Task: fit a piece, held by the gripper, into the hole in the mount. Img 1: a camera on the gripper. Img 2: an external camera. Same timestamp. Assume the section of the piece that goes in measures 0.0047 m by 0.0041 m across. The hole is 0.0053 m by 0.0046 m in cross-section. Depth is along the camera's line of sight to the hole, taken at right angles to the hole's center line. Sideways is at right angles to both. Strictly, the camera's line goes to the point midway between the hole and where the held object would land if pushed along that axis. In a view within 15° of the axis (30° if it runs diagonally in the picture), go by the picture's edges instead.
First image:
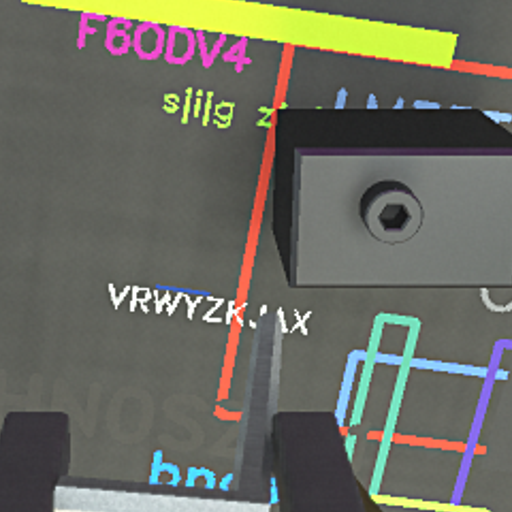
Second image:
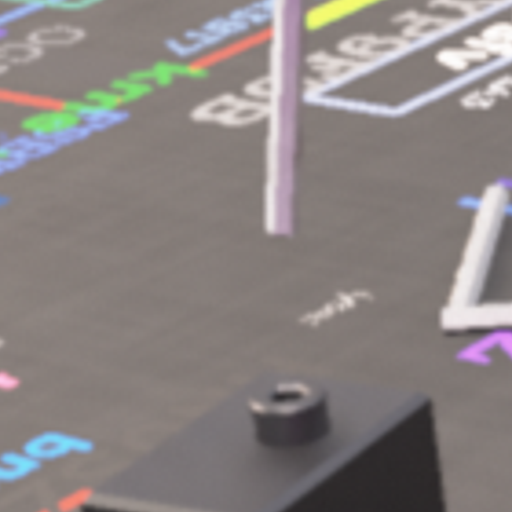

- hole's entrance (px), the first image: x=394, y=217
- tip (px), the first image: x=269, y=323
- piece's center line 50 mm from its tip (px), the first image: x=253, y=465
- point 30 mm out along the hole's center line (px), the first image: x=441, y=287
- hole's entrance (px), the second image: x=287, y=393
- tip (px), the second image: x=282, y=232
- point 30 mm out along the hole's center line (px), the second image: x=255, y=185
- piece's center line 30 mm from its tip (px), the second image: x=291, y=23
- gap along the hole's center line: 13 mm
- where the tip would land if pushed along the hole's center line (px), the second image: x=295, y=316
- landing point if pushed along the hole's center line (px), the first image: x=262, y=291
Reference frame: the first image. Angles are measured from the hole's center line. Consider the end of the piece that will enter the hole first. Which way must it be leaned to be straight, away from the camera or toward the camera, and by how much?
Toward the camera, 10°
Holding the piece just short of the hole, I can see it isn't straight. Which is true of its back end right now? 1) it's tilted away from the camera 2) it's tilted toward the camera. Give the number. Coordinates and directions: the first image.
2
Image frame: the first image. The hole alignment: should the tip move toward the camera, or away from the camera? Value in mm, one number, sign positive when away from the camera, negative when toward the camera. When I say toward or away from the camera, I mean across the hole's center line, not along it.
-4
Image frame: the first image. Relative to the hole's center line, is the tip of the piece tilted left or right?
right
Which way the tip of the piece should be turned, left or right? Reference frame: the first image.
It should be turned to the left.
